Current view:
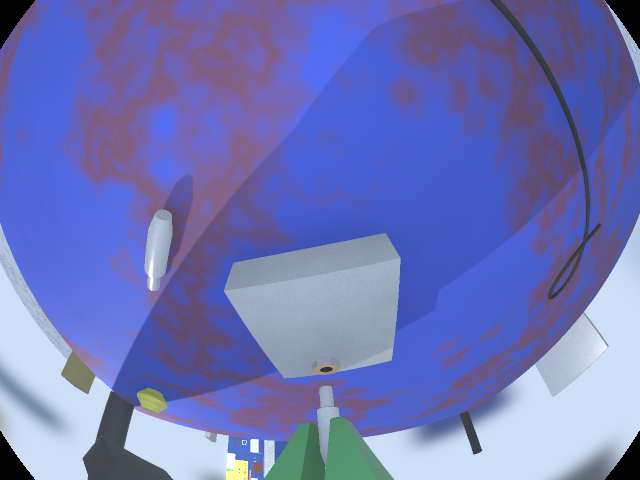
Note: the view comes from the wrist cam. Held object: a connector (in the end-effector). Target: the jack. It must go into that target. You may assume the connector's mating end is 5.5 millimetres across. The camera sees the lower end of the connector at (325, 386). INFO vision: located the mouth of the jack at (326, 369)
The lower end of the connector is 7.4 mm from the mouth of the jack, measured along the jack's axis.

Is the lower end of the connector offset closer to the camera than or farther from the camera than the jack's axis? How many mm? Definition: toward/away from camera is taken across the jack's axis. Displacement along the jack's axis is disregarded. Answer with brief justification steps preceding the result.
Tip at (325, 386), jack at (326, 369)
Gap along the axis ≈ 7.4 mm
Pushed straight in, it lands at (324, 372)
Its miss has a component of 2.3 px farther from the camera
Scale that way ≈ 0.91 px/mm
Offset = 2.3 / 0.91 = 2.5 mm
=> 2.5 mm farther
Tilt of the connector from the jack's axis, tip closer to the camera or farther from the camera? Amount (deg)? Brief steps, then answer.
If it were straight, the connector would be seen about 69° from end-on
It's seen about 70° from end-on
Its rear end leans 70 - 69 = 1° farther from the camera, so its tip points closer to the camera
=> 1 deg closer
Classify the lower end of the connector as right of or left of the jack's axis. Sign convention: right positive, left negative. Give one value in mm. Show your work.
Tip at (325, 386), jack at (326, 369)
Gap along the axis ≈ 7.4 mm
Pushed straight in, it lands at (324, 372)
Its miss has a component of 2.7 px left
Scale that way ≈ 2.25 px/mm
Offset = 2.7 / 2.25 = 1.2 mm
=> -1.2
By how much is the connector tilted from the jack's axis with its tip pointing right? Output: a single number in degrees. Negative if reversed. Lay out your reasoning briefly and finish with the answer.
Tip at (325, 386)
10 mm back along its center line: (327, 407)
If it were straight, that would be at (327, 407)
The difference has a component of 0.1 px left
At about 2.44 px/mm, that's 0.1 / 2.44 = 0.0 mm
Its rear end leans asin(0.0 / 10) = 0° that way
=> 0
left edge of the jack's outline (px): (320, 370)
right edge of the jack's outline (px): (332, 368)
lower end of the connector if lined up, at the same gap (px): (328, 384)
